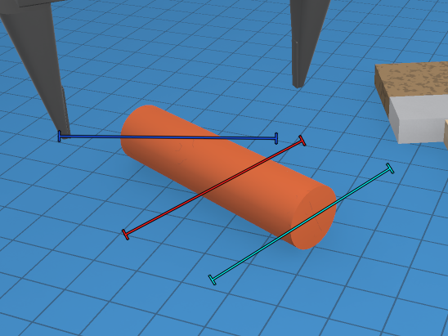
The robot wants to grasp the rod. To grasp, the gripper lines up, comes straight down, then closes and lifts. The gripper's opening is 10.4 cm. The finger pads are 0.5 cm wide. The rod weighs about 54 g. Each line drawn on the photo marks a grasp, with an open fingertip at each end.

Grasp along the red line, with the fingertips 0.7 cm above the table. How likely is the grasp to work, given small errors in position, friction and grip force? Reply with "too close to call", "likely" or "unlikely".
likely
